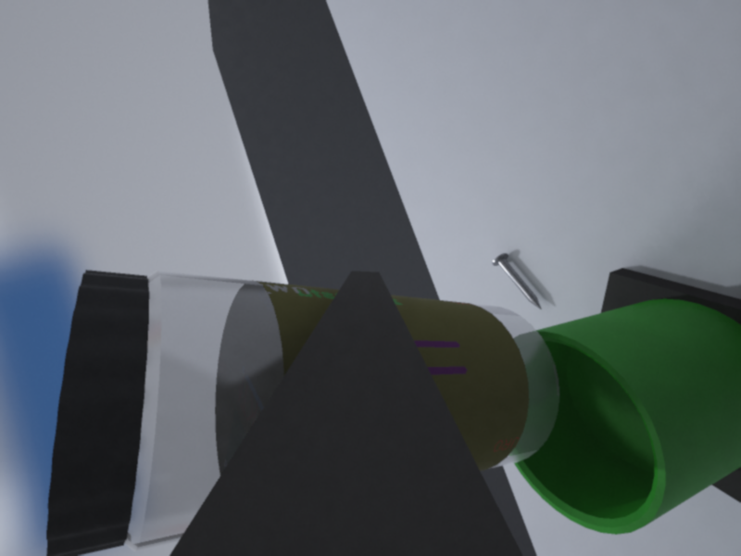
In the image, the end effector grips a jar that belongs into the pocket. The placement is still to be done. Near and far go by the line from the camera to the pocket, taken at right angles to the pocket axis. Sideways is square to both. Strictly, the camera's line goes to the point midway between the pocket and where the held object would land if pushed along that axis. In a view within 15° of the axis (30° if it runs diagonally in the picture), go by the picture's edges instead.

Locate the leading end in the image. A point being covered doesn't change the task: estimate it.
[488, 381]

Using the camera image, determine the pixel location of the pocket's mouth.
[557, 426]

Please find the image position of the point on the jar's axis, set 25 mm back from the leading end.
[445, 383]

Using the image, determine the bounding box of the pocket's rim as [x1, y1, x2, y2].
[495, 342, 649, 520]

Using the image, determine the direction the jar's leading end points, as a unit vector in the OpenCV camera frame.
[0.84, 0.09, 0.53]

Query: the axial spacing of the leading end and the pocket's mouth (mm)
10.8

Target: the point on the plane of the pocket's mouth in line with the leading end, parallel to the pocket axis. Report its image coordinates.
[508, 374]

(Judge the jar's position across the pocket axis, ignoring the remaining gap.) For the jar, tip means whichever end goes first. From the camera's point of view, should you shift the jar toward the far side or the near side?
The near side

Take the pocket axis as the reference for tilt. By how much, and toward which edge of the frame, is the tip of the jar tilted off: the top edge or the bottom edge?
8° toward the bottom edge

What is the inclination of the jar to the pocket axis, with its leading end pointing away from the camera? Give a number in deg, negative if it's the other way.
15

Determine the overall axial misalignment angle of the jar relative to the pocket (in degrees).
17
